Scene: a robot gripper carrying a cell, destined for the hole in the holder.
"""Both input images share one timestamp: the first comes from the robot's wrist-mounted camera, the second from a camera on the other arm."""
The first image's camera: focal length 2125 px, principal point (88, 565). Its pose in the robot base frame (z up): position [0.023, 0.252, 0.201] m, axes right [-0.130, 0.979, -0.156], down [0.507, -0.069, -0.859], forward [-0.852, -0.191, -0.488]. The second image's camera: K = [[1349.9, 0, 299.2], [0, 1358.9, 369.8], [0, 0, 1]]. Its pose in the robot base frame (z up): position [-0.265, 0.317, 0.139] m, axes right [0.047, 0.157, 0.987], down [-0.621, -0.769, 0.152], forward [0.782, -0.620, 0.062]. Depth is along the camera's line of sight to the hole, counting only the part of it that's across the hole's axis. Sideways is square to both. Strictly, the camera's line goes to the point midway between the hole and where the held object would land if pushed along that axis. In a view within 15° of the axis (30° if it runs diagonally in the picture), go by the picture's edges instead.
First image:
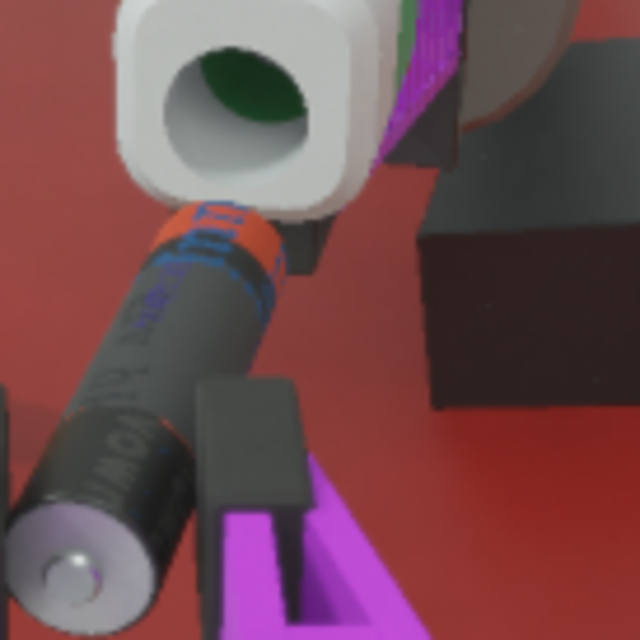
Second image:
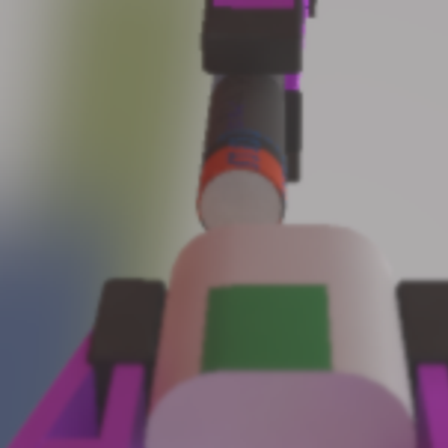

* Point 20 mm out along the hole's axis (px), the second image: (268, 233)
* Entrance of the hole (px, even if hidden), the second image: (266, 316)
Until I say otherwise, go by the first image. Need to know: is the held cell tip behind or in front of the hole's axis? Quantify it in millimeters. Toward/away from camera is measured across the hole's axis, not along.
Behind, 2 mm
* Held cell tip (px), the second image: (240, 208)
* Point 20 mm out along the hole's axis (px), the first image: (184, 216)
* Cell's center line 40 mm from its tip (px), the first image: (92, 535)
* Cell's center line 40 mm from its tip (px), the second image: (248, 89)
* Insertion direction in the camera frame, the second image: [0.01, 0.52, -0.85]
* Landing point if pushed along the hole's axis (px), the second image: (235, 291)
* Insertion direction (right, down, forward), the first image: [0.25, -0.54, 0.80]
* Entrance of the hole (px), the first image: (235, 119)
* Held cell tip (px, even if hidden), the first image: (221, 260)
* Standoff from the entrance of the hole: 20 mm
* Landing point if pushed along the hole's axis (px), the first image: (269, 157)
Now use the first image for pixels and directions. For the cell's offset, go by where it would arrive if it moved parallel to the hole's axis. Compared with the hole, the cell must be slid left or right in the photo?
Left
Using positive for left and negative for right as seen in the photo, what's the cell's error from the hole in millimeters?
-4 mm
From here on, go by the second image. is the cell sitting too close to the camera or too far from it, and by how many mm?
too close to the camera, 3 mm
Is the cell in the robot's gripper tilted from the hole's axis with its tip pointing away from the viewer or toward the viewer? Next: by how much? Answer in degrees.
0.0°
